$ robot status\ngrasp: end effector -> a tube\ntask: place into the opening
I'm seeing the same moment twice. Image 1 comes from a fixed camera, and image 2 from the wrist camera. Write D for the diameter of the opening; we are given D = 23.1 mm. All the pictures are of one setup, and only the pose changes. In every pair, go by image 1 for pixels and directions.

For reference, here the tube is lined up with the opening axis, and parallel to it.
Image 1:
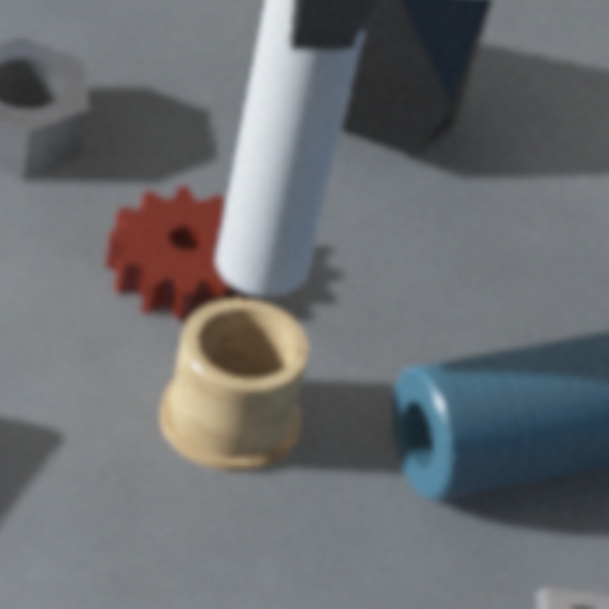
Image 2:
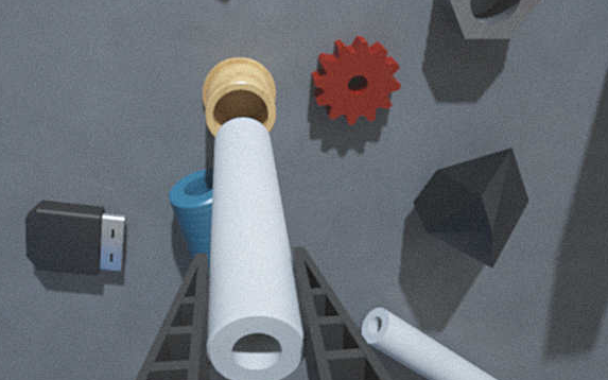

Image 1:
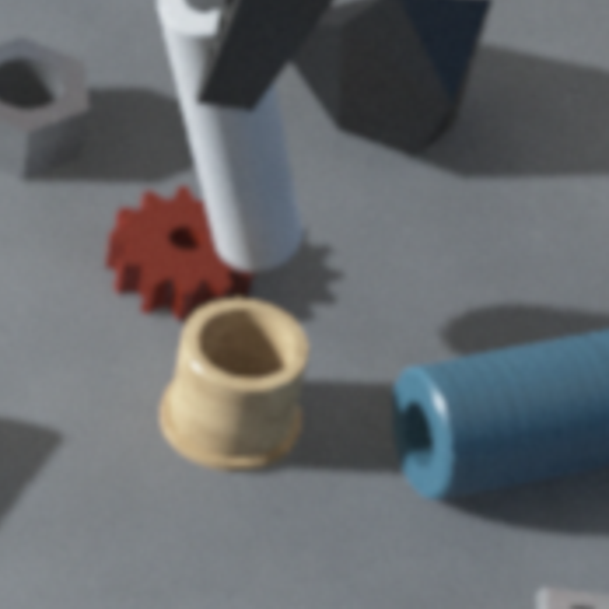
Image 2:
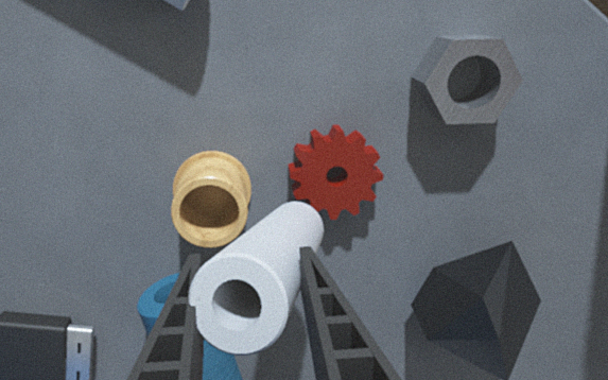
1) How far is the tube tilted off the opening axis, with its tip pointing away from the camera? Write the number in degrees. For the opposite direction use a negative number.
17
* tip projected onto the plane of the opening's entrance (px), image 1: (256, 245)

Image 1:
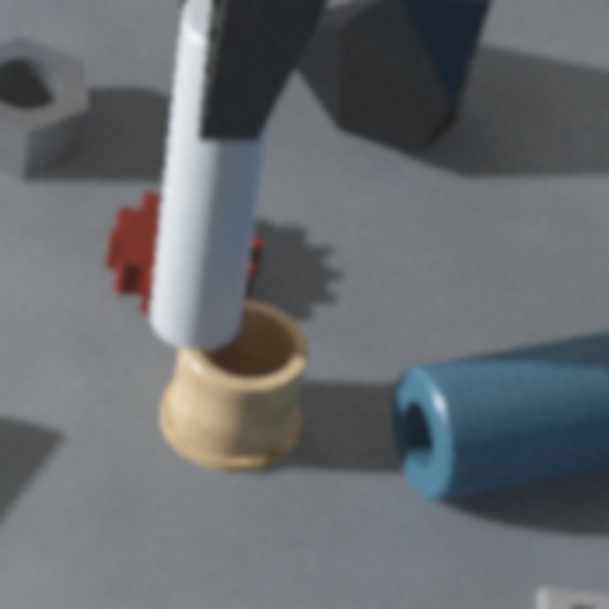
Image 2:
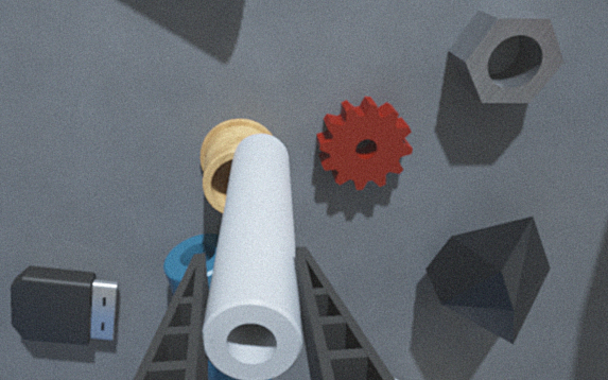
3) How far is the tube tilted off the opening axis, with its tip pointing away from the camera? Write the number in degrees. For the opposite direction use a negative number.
5
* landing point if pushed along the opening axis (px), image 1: (195, 320)

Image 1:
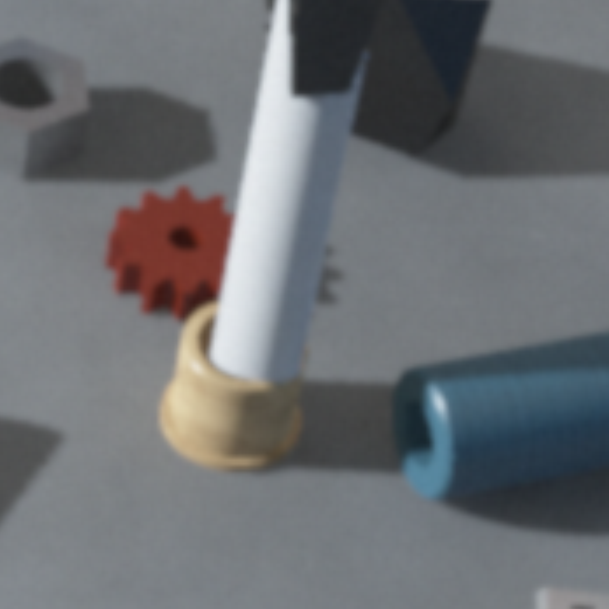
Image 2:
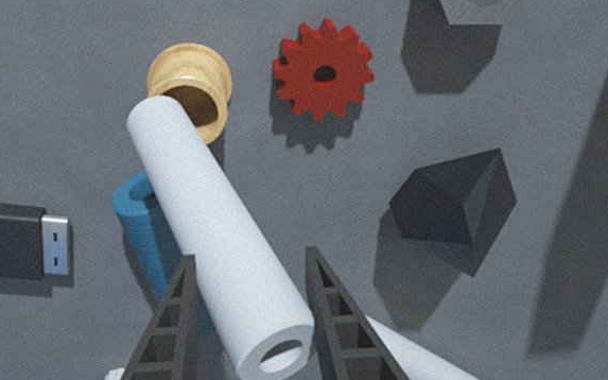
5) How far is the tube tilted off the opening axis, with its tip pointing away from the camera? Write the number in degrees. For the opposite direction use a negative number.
-22
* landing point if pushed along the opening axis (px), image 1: (253, 375)
